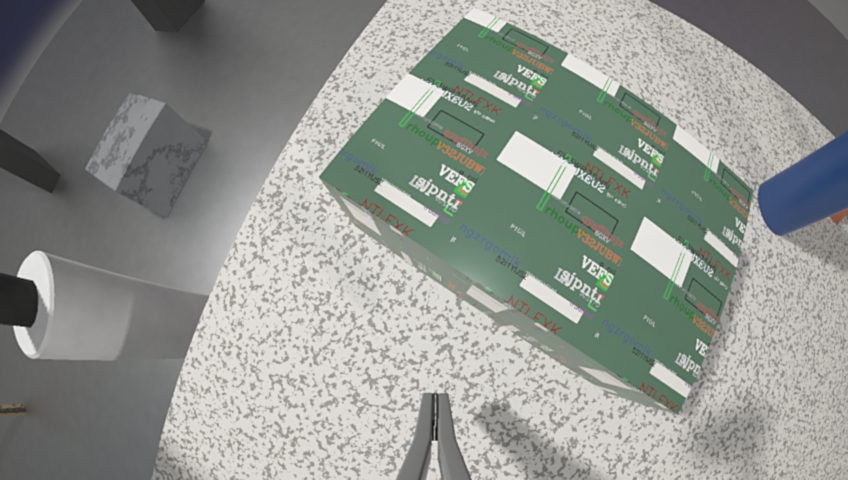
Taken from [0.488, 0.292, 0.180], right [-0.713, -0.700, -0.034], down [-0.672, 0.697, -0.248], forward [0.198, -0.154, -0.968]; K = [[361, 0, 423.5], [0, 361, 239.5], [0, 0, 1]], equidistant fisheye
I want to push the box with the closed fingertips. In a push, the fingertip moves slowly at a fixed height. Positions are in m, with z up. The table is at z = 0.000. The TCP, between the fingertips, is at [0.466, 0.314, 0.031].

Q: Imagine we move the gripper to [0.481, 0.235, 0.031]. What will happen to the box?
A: It slides along with almost no turn.
